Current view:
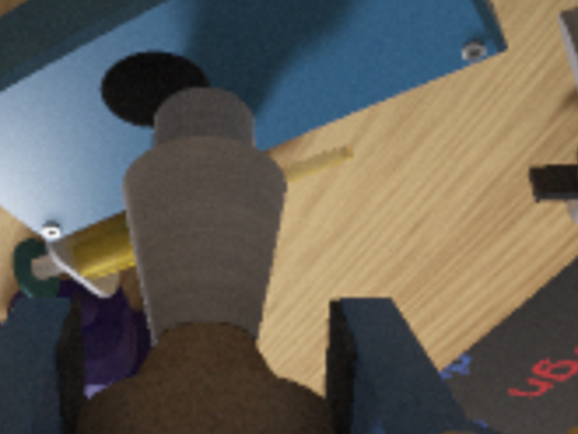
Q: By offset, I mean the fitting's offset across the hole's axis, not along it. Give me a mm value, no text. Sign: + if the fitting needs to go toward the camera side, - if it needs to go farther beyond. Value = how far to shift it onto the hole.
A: 7.1
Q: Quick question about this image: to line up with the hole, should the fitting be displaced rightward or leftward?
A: It should be displaced leftward.
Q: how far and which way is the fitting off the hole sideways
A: 8.7 mm right
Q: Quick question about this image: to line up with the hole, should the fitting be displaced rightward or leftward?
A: It should be displaced leftward.
